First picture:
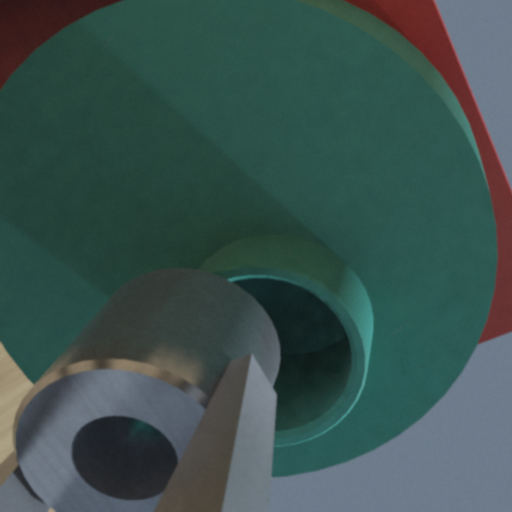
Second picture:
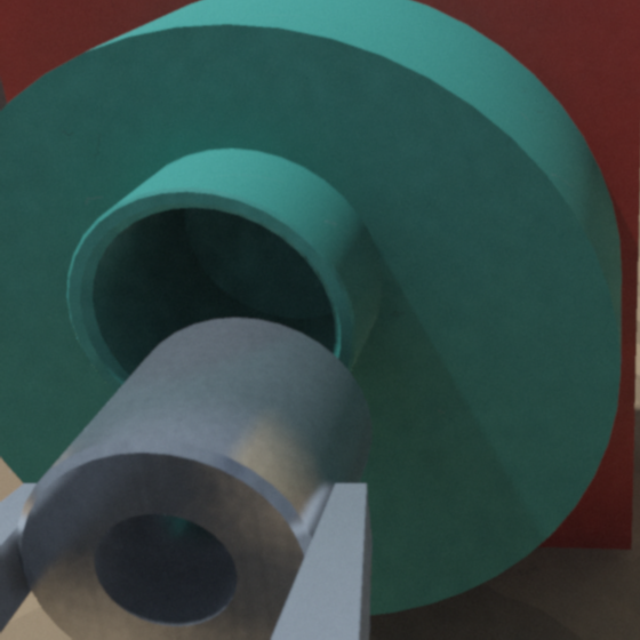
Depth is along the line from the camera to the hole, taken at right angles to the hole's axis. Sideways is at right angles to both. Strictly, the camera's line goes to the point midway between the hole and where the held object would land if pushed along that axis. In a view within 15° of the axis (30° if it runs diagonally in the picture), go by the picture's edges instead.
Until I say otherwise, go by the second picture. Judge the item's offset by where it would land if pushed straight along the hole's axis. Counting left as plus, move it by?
11.3 mm
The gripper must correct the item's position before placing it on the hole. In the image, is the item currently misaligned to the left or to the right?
To the right
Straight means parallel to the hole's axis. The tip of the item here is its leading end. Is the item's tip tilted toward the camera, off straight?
No.
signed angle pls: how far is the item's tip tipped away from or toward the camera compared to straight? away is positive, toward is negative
+3.3°
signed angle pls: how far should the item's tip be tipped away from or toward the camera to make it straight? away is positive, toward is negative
-3.3°
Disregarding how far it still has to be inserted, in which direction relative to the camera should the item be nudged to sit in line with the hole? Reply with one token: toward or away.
toward
